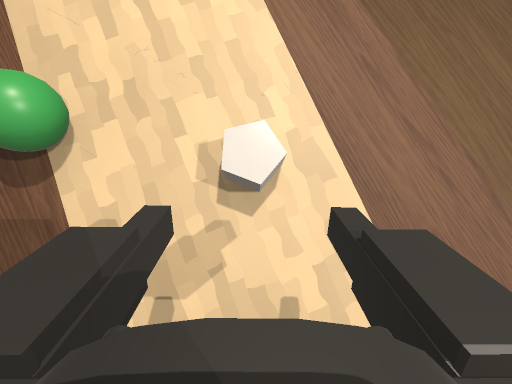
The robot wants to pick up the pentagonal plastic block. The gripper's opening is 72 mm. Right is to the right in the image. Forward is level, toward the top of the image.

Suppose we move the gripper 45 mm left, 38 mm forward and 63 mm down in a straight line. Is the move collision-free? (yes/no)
no
